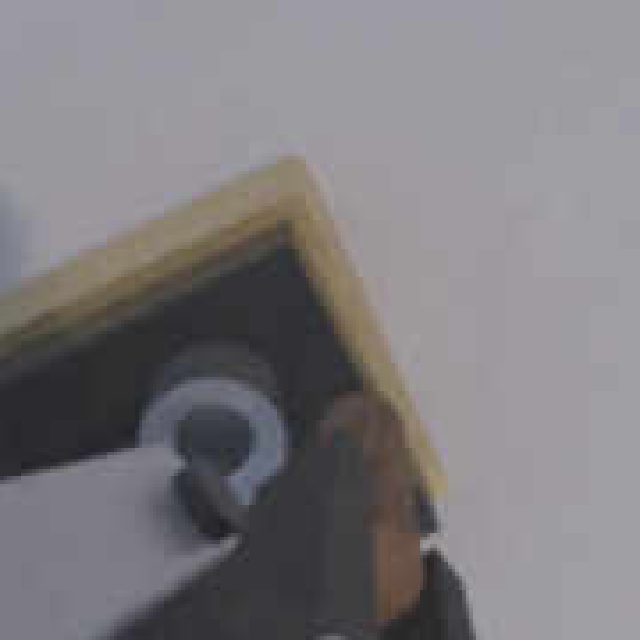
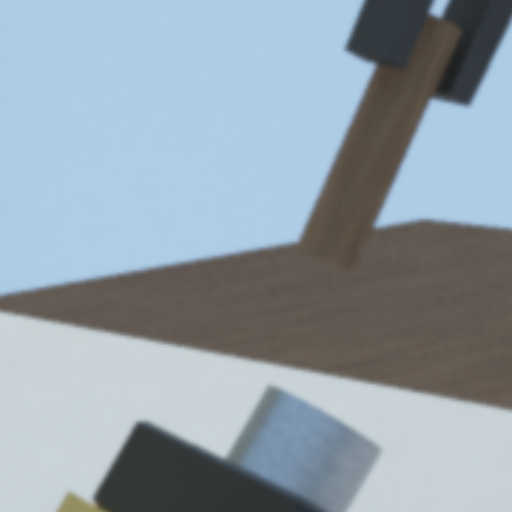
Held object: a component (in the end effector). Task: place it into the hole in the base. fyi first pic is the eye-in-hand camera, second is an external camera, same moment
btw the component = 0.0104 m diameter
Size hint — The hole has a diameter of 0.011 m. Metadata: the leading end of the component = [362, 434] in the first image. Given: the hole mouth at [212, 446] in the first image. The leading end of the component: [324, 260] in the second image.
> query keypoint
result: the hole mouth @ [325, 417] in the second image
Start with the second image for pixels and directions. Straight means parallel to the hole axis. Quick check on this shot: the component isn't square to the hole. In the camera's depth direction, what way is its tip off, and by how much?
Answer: Away from the camera, 3°
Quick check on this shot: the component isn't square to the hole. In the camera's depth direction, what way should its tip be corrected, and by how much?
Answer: Toward the camera, 3°
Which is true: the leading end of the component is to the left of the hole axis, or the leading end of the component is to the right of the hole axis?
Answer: left
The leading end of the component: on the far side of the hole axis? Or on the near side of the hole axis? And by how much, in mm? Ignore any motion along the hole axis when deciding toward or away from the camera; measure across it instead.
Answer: far side, 18.9 mm
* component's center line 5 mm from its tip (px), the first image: [362, 447]
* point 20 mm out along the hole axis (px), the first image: [205, 514]
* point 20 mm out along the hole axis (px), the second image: [391, 306]
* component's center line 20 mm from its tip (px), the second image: [374, 146]
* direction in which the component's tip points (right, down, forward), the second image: [-0.39, 0.91, 0.10]
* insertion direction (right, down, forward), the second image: [-0.50, 0.86, 0.05]
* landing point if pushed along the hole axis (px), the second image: [251, 385]
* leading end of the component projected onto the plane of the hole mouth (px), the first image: [352, 363]
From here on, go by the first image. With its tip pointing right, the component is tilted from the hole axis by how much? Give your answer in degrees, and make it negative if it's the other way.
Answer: 3
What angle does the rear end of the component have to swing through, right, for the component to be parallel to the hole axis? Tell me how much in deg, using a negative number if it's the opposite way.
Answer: 3
